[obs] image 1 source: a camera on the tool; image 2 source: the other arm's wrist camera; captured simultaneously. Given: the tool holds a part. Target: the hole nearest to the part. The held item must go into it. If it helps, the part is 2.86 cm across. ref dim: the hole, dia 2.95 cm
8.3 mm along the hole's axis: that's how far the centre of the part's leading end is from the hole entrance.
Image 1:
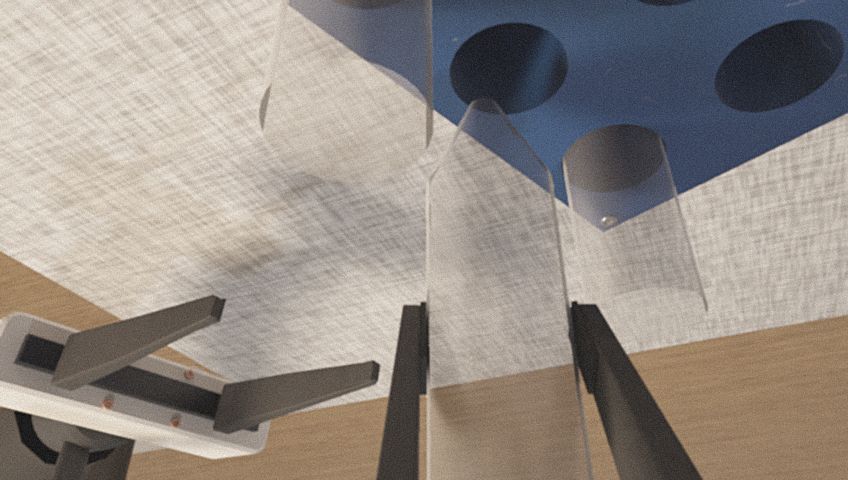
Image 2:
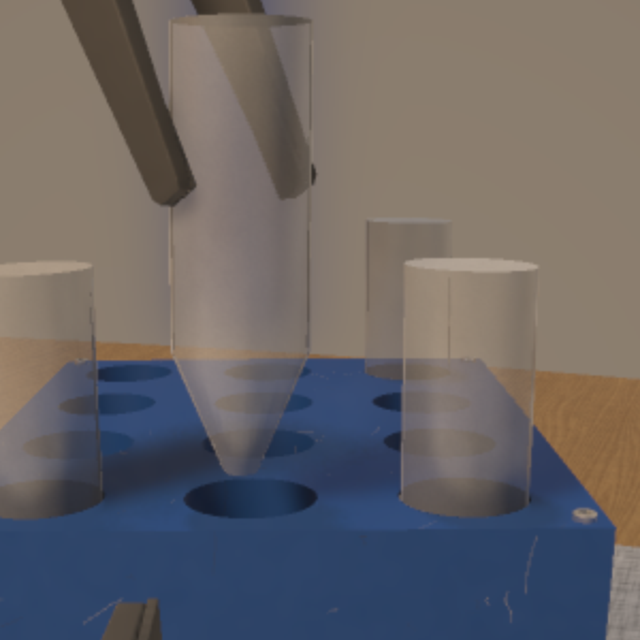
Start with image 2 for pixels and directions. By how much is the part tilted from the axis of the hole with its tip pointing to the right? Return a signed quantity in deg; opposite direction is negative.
-0.7

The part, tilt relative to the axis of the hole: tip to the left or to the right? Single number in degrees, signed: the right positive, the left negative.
-0.7

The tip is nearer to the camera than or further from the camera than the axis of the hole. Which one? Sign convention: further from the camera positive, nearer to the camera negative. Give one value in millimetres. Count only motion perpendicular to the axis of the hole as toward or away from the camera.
-7.5

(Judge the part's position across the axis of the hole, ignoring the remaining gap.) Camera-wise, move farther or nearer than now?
Farther

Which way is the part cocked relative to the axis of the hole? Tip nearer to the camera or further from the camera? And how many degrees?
0.8° further

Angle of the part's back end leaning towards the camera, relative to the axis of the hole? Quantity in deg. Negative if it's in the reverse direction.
0.8

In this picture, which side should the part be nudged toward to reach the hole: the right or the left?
It should be nudged toward the right.

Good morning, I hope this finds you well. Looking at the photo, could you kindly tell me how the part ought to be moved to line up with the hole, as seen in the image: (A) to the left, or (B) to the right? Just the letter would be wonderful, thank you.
B
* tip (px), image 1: [483, 108]
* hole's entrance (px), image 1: [508, 72]
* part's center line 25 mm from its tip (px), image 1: [488, 187]
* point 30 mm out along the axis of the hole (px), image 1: [518, 162]
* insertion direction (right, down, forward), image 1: [0.00, -0.82, 0.57]
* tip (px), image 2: [241, 470]
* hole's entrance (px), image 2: [250, 497]
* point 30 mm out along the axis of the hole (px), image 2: [248, 363]
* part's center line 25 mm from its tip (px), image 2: [240, 354]
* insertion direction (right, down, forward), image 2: [0.00, 0.96, 0.29]
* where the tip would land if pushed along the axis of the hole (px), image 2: [241, 508]
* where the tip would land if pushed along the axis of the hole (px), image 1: [481, 85]

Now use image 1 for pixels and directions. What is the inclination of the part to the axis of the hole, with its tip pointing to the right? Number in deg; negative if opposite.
0.2
